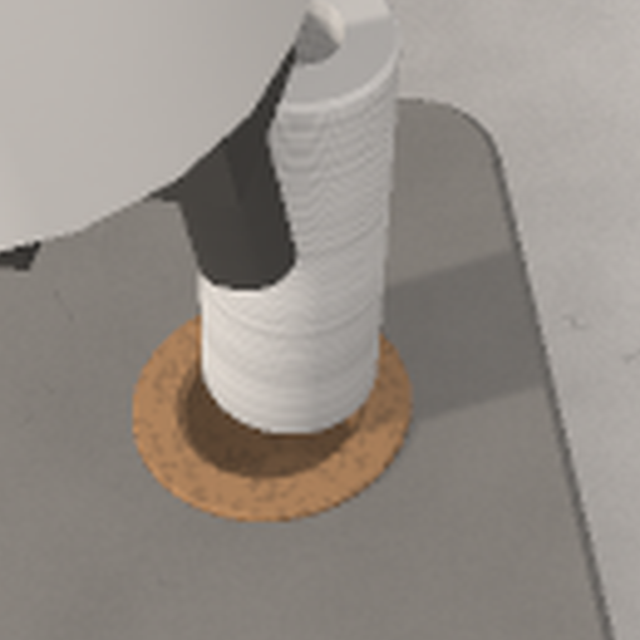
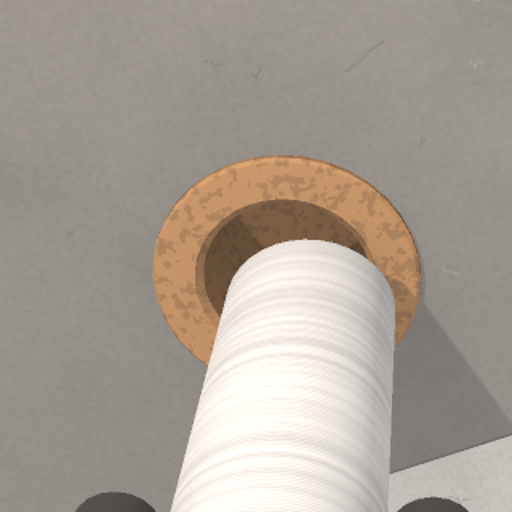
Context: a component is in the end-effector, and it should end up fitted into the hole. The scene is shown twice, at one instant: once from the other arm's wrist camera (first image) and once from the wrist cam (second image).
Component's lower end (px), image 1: (290, 362)
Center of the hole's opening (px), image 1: (271, 401)
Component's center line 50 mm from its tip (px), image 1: (296, 46)
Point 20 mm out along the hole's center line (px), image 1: (253, 287)
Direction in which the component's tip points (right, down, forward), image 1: [-0.09, 0.51, 0.85]
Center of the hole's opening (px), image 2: (286, 281)
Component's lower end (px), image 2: (310, 310)
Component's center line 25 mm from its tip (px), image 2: (287, 470)
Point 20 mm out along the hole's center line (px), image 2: (264, 380)
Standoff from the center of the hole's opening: 3.5 mm
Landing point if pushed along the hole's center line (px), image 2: (313, 294)
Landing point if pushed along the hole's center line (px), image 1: (292, 381)

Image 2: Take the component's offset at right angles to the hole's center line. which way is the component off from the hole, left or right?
right

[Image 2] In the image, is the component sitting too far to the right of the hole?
Yes

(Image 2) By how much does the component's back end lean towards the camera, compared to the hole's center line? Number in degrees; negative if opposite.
-6

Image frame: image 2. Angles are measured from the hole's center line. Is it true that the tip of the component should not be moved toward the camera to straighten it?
Yes

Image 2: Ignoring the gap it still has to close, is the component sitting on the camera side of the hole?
No

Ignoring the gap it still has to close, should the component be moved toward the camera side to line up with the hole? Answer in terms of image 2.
Yes

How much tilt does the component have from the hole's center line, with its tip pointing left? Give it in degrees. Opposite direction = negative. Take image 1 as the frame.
+6
